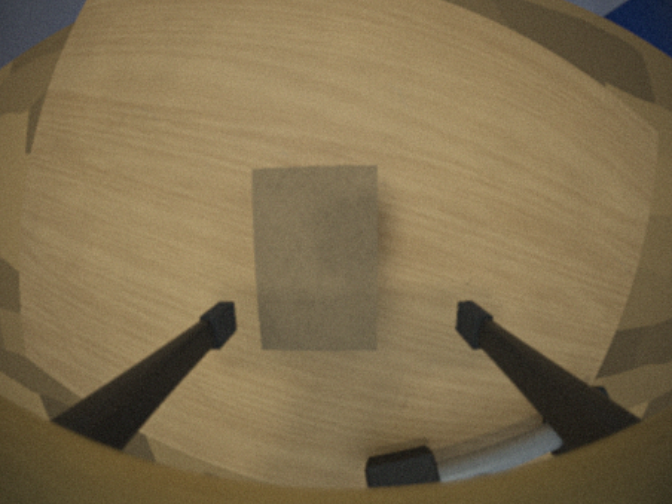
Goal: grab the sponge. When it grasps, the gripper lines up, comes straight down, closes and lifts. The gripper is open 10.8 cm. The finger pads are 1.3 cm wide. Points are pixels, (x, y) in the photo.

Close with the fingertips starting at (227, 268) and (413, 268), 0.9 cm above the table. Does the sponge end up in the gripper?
Yes
